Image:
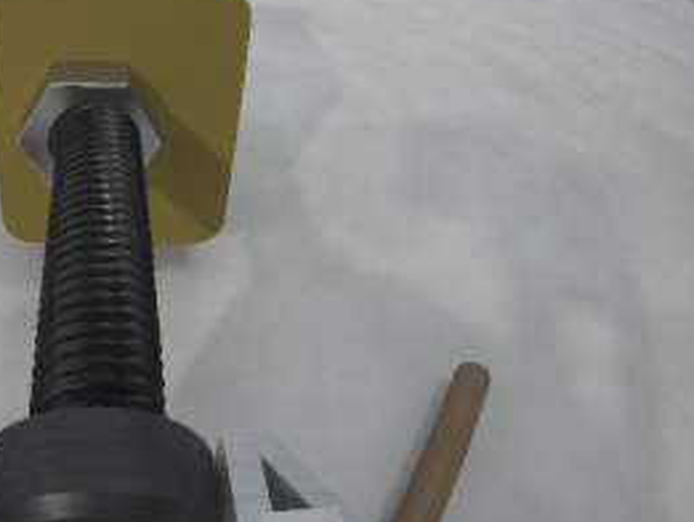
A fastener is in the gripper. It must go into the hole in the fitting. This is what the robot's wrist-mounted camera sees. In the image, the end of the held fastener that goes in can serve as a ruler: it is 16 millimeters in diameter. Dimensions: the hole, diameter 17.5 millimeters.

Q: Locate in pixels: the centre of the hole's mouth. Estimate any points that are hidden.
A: [89, 142]
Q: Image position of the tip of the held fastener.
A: [99, 138]
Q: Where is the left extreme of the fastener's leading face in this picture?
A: [60, 138]
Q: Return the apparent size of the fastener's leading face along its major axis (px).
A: 76 px
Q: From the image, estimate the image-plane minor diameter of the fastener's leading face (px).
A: 66 px
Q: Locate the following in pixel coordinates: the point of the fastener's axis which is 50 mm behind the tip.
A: [98, 340]
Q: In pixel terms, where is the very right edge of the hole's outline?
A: [132, 143]
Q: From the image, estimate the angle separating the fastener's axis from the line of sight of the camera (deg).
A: 30 degrees
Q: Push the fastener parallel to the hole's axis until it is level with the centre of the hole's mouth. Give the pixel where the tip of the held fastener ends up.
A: [99, 118]
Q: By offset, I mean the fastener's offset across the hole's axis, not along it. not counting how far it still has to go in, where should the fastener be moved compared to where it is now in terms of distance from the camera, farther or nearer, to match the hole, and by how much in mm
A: farther, 5.5 mm
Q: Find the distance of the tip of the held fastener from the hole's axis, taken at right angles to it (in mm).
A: 5.8 mm
